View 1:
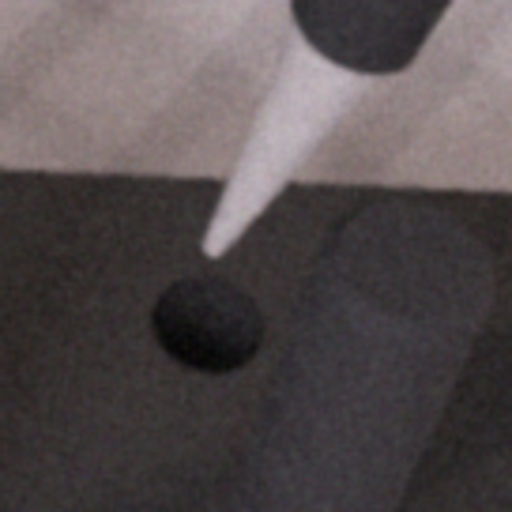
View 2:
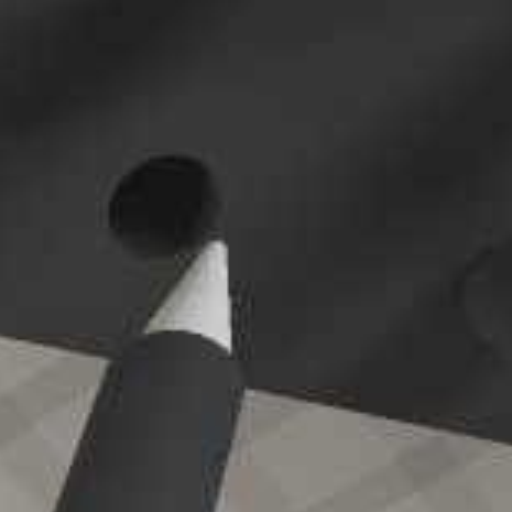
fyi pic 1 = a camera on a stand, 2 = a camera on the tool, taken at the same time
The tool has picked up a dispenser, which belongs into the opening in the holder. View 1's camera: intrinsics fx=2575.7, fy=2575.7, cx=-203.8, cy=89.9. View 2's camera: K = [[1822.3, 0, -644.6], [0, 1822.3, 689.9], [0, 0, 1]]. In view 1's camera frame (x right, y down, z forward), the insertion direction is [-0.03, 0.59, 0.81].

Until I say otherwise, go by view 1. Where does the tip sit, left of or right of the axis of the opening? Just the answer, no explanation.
Left
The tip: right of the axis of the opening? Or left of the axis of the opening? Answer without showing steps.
Left
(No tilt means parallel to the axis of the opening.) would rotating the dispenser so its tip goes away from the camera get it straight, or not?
yes
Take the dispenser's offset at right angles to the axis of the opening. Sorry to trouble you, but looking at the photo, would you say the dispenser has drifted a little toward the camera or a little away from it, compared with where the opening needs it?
toward
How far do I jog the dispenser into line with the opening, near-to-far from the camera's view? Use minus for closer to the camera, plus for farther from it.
+1 mm
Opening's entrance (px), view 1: (207, 324)
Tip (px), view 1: (212, 248)
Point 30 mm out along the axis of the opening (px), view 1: (270, 116)
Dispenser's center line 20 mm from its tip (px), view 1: (324, 70)
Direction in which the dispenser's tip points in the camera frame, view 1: [-0.32, 0.71, 0.63]
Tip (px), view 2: (215, 249)
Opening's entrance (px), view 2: (163, 207)
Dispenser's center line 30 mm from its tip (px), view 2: (160, 424)
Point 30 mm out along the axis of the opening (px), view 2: (251, 323)
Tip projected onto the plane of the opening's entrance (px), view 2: (181, 207)
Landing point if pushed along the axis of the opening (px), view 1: (189, 327)
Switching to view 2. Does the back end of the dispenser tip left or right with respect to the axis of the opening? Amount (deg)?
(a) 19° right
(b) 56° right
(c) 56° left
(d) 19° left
d
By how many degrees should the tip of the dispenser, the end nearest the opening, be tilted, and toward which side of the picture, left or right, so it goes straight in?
19° to the left
